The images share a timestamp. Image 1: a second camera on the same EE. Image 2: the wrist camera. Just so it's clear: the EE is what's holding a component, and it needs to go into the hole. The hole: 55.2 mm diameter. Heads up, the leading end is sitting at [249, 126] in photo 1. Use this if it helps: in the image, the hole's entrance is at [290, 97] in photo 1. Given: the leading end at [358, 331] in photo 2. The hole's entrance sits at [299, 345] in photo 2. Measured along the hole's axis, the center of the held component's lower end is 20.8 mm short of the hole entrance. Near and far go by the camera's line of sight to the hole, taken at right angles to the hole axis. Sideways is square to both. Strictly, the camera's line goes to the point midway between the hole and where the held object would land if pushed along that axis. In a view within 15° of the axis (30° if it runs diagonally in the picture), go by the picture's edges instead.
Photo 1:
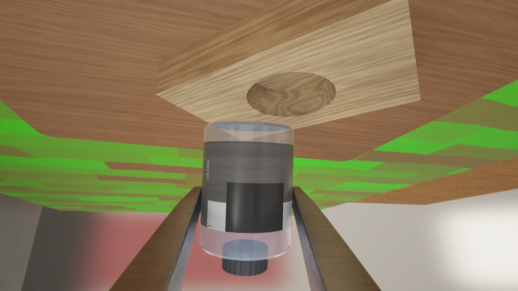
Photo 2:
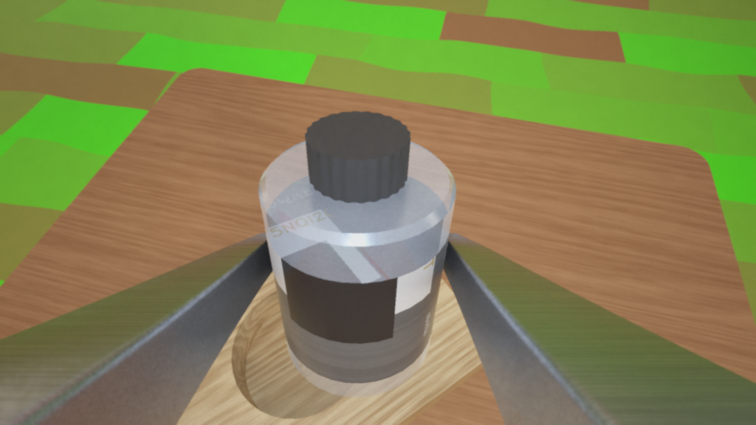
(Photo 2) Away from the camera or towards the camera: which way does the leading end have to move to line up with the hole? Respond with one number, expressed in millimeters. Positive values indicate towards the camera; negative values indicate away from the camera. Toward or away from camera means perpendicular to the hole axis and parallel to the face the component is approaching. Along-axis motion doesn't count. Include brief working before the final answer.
Photo 2: leading end at [358, 331], hole at [299, 345]
Photo 1: leading end at [249, 126], hole at [290, 97]
Let g be the gap along the axis, d the offset away from photo 2's camera, and s the offset to the right in photo 2
s ≈ 23.4 mm
In photo 2 it looks -6.6 mm out along the axis: 0.34 g + 0.92 d - 0.18 s = -6.6
In photo 1 it looks 15.4 mm out along the axis: 0.87 g + 0.48 d + 0.09 s = 15.4
Solving: g = 21.0 mm, d = -10.4 mm
Answer: -10.4
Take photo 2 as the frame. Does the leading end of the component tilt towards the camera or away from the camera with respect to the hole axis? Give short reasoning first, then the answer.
Leading end at [358, 331]
50 mm back along its center line: [358, 228]
If it were straight, that would be at [351, 269]
The difference has a component of 40.2 px away from the camera
At about 3.09 px/mm, that's 40.2 / 3.09 = 13.0 mm
Its rear end leans asin(13.0 / 50) = 15° that way, so its leading end points towards the camera
Answer: towards
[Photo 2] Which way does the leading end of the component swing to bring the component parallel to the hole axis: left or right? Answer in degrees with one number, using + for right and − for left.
7
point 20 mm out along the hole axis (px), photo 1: [292, 127]
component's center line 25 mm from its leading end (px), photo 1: [248, 169]
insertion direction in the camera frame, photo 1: [-0.01, -0.94, 0.34]
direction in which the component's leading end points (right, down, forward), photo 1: [0.03, -1.00, 0.05]
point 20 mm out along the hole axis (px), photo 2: [290, 328]
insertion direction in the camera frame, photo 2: [0.00, 0.57, 0.82]
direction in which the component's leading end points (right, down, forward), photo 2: [-0.03, 0.79, 0.62]
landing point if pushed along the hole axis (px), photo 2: [360, 348]
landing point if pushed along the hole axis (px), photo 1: [249, 96]
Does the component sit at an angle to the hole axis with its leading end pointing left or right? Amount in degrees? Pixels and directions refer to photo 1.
3° right
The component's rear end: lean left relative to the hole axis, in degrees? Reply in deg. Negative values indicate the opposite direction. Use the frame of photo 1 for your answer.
3
